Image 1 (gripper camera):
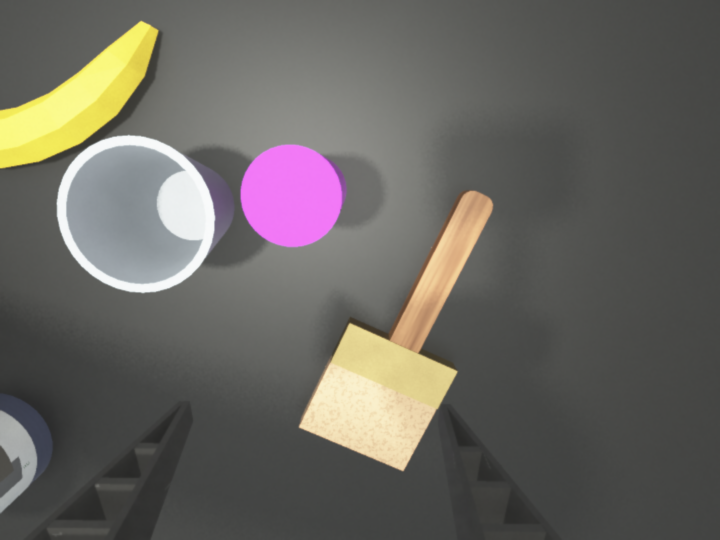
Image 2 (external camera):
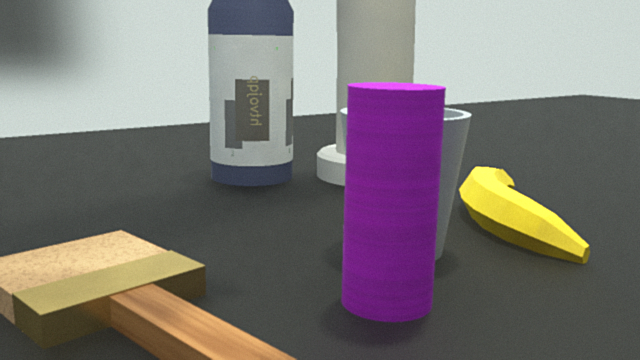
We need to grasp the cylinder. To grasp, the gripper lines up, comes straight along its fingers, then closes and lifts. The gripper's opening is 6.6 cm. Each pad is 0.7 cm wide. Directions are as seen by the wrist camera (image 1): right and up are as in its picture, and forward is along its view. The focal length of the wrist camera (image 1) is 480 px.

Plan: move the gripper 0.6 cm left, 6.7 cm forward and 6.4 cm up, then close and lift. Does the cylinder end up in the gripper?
Yes
